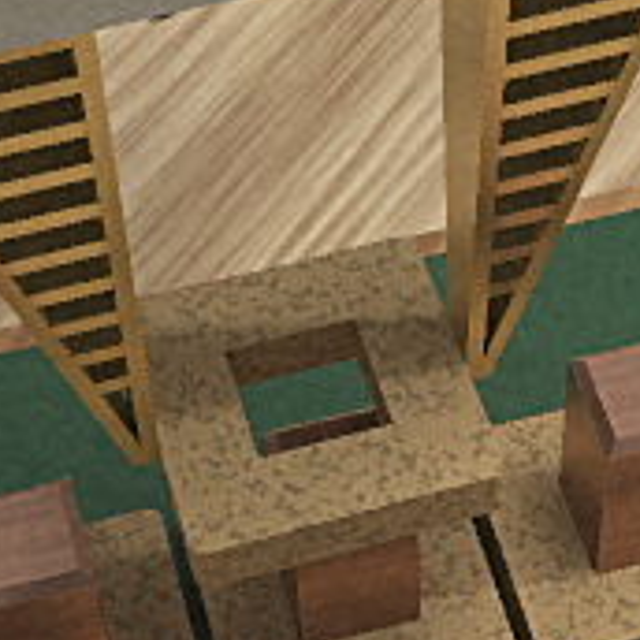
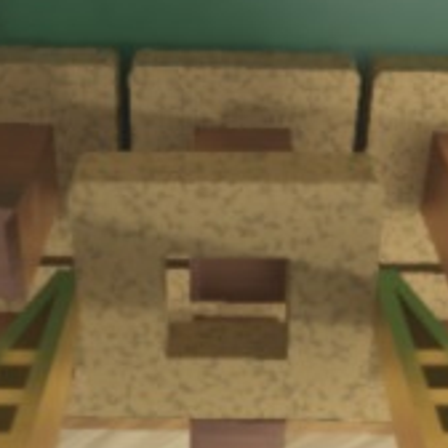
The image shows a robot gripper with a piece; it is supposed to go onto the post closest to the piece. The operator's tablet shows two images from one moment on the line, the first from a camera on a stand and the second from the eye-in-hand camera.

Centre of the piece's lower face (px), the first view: (311, 424)
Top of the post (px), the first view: (338, 461)
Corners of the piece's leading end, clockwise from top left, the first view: (124, 344), (413, 272), (507, 509), (198, 592)
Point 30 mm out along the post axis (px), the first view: (331, 346)
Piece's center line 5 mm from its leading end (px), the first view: (309, 406)
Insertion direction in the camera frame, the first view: [0.02, 0.58, 0.82]
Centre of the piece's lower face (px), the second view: (226, 274)
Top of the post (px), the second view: (244, 266)
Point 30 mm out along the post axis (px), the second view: (248, 382)
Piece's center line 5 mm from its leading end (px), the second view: (226, 291)
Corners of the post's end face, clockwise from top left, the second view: (200, 227), (291, 229), (286, 302), (199, 301)
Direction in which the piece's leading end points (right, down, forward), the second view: [0.01, -0.48, 0.88]
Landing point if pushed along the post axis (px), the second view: (226, 251)
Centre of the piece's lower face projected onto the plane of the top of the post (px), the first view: (313, 450)
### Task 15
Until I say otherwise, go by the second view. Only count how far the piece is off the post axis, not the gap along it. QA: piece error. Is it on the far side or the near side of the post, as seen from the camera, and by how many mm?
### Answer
Near side, 3.4 mm
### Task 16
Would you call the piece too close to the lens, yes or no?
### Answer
Yes
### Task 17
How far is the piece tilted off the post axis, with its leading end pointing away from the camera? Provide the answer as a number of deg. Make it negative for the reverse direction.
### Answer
0
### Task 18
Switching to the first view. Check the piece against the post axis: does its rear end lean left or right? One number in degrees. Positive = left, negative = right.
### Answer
0
